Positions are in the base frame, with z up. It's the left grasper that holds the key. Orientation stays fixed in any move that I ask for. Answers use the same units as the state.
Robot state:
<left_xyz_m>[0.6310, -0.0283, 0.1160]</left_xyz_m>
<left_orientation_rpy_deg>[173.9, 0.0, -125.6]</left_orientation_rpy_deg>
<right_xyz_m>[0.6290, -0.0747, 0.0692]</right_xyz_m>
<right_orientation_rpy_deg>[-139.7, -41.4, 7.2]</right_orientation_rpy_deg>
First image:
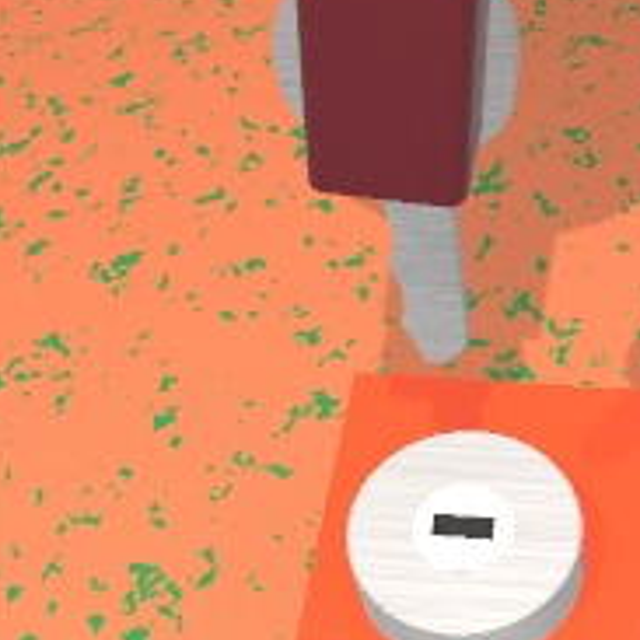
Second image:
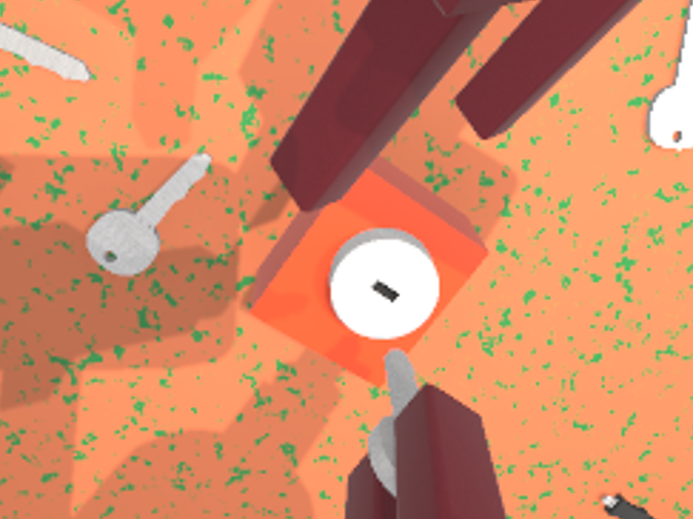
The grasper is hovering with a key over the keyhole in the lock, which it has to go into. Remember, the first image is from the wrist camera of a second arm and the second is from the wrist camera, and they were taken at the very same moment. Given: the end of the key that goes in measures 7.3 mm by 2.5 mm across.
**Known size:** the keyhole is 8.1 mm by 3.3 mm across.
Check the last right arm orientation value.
[-139.7, -41.4, 7.2]
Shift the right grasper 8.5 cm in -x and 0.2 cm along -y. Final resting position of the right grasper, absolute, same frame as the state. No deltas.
[0.5440, -0.0767, 0.0692]
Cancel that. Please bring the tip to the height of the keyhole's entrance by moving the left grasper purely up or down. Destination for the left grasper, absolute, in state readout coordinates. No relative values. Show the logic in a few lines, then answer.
Now at [0.6310, -0.0283, 0.1160]
Move by [0.0000, 0.0000, -0.0365]
x: 0.6310 + 0.0000 = 0.6310
y: -0.0283 + 0.0000 = -0.0283
z: 0.1160 - 0.0365 = 0.0795
Final answer: [0.6310, -0.0283, 0.0795]
